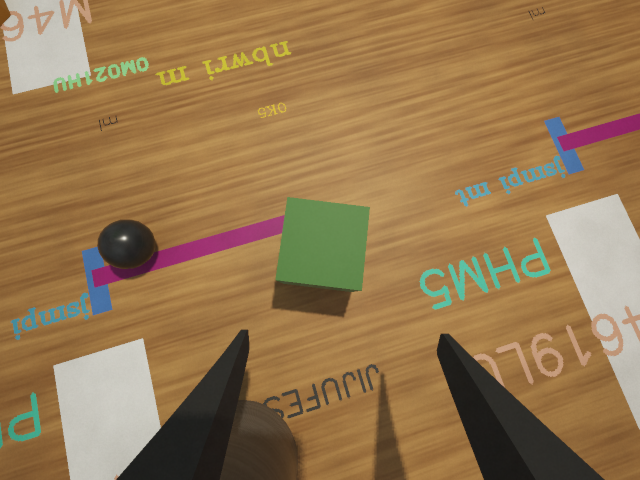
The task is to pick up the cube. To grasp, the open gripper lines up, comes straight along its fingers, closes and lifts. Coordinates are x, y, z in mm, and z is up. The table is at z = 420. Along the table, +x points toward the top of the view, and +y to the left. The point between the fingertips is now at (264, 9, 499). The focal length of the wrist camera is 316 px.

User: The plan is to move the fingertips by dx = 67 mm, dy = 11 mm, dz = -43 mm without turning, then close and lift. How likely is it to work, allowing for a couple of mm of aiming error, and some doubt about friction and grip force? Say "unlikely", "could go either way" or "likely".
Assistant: likely
